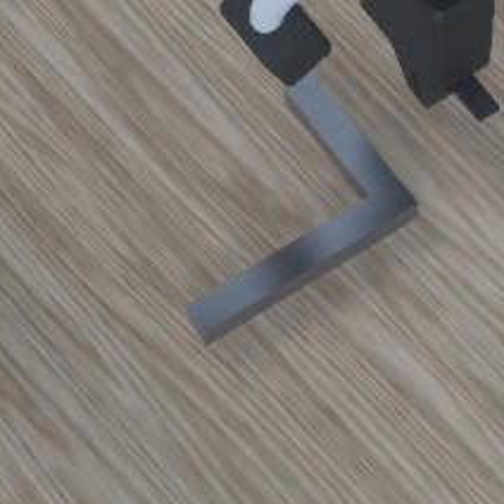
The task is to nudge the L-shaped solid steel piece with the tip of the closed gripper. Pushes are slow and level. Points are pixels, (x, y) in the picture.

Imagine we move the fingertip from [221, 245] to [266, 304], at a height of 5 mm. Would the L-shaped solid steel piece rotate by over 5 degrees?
Yes.
